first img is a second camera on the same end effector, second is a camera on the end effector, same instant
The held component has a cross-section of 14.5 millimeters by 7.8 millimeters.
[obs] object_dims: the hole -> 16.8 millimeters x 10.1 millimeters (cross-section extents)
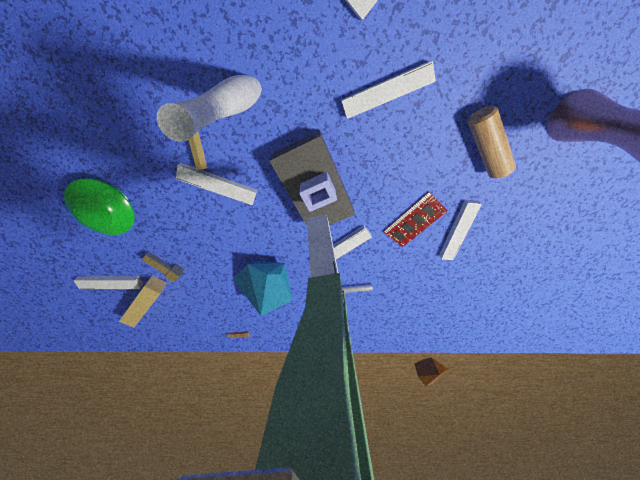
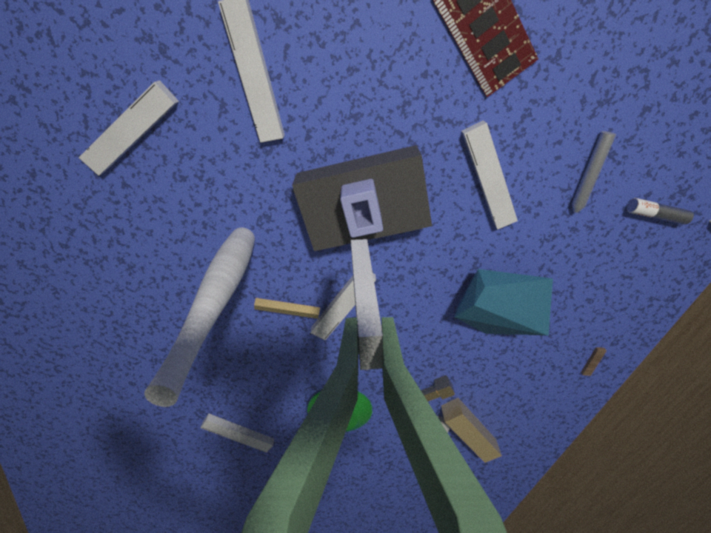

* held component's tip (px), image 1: [317, 220]
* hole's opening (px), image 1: [318, 196]
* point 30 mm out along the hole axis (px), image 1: [318, 213]
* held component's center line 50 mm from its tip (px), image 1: [323, 267]
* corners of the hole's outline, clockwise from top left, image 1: [306, 195], [324, 187], [329, 197], [312, 205]
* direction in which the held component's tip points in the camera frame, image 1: [-0.08, -0.59, 0.81]
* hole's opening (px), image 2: [362, 214]
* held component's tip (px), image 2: [359, 252]
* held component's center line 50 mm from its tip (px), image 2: [366, 310]
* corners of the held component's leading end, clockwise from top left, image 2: [351, 240], [366, 239], [367, 265], [352, 265]
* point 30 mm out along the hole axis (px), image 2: [363, 238]
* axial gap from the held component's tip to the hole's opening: 44.6 mm
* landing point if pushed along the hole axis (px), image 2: [358, 215]
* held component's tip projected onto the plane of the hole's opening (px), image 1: [317, 194]

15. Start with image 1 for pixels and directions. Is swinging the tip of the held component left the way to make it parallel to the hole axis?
no

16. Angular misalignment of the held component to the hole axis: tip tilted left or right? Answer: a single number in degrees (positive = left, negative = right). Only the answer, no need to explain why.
3

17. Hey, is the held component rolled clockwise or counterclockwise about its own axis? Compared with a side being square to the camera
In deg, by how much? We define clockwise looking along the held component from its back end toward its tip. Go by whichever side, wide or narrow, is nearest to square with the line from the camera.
counterclockwise, 7 deg

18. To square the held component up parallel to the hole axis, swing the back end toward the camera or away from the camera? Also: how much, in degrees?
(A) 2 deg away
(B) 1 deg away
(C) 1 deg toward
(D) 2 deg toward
D

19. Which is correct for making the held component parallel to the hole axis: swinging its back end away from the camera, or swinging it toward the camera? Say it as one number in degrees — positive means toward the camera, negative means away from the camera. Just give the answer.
2

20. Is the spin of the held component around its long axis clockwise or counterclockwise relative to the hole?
clockwise

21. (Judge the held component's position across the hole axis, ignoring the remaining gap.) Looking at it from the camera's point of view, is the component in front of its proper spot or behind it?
front

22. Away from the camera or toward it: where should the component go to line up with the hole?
Away from it

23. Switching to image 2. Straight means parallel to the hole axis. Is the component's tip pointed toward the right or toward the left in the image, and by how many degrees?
Toward the left, 2°

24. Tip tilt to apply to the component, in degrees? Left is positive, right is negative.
-2°
